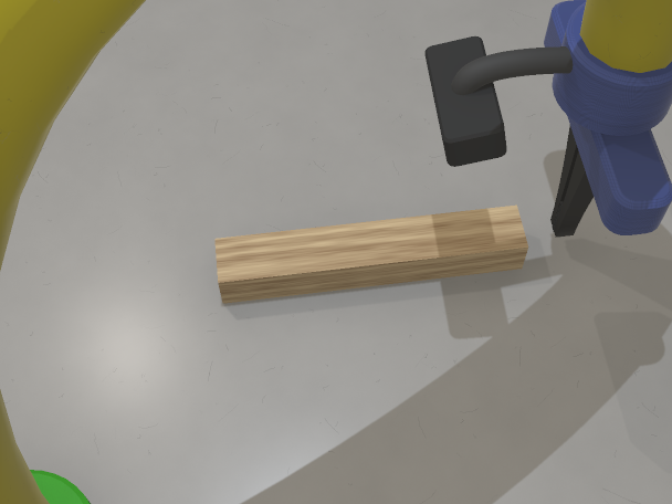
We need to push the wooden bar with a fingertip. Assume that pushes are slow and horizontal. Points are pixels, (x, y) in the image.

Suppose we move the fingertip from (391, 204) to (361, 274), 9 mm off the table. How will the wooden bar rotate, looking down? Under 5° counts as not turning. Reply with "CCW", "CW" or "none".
none
